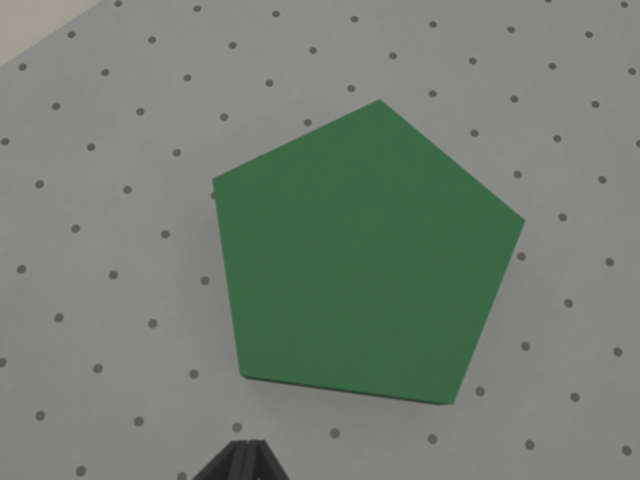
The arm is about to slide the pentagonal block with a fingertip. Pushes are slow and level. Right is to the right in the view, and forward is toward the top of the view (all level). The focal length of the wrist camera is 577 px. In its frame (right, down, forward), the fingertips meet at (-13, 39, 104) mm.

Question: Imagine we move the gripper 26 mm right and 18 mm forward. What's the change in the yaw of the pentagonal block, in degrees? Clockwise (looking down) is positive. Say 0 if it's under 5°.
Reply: -19

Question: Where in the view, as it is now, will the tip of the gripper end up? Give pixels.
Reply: (388, 352)

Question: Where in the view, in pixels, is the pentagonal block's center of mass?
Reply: (359, 256)
